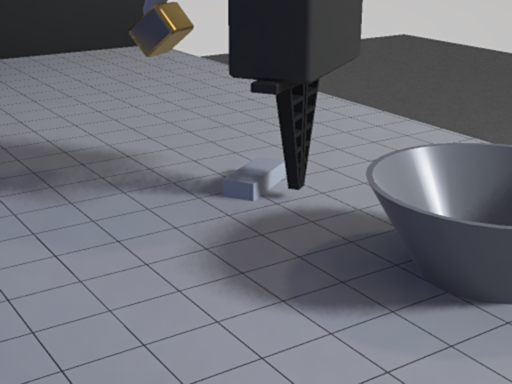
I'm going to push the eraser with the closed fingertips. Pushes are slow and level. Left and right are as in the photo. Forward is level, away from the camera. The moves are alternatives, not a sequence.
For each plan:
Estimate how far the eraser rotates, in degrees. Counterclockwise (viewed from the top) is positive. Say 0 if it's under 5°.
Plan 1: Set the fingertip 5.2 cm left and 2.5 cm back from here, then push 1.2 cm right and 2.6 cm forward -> 0
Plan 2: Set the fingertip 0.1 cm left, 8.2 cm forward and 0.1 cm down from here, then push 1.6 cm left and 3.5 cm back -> 0
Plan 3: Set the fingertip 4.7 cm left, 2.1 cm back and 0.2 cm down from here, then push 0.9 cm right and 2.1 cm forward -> 0
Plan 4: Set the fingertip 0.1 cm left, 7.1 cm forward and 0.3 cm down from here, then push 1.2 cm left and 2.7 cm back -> 0
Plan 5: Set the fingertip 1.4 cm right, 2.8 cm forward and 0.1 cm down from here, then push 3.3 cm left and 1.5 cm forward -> 24
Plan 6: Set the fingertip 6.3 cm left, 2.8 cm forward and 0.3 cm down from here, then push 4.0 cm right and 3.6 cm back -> 45
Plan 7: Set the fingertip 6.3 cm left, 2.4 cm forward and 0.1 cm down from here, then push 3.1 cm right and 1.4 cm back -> 25
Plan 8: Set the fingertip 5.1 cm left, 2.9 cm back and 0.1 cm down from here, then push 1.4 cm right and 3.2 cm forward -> 0
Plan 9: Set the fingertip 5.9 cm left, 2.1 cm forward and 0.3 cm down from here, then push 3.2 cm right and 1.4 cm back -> 36
